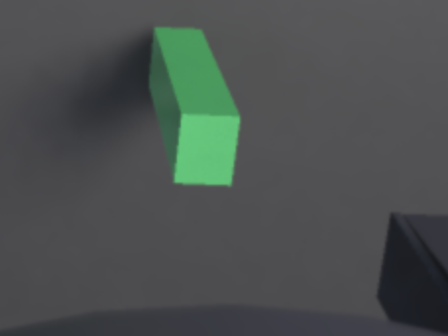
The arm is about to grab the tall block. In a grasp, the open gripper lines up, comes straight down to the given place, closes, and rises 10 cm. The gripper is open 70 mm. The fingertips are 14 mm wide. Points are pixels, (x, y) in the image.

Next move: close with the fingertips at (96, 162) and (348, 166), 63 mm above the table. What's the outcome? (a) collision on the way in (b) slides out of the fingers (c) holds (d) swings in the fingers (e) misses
e
